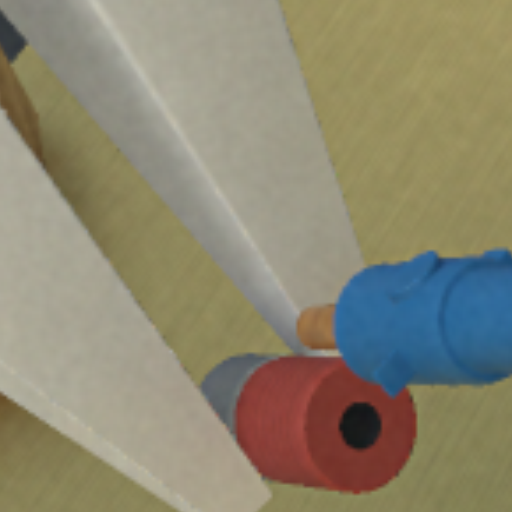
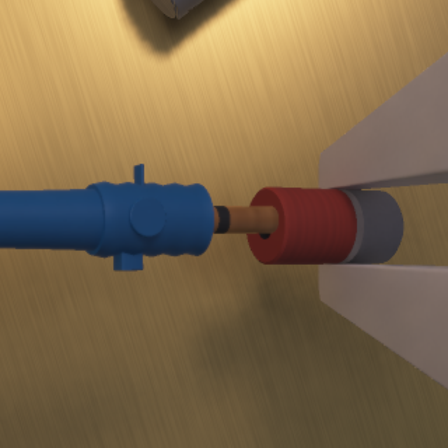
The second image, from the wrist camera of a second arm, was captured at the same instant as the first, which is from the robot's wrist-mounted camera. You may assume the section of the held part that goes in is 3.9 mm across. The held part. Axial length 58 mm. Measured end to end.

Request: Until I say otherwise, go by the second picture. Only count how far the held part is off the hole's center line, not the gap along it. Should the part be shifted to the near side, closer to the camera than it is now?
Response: No
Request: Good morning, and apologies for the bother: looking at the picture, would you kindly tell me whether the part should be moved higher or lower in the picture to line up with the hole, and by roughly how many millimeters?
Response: Lower, by 1 mm
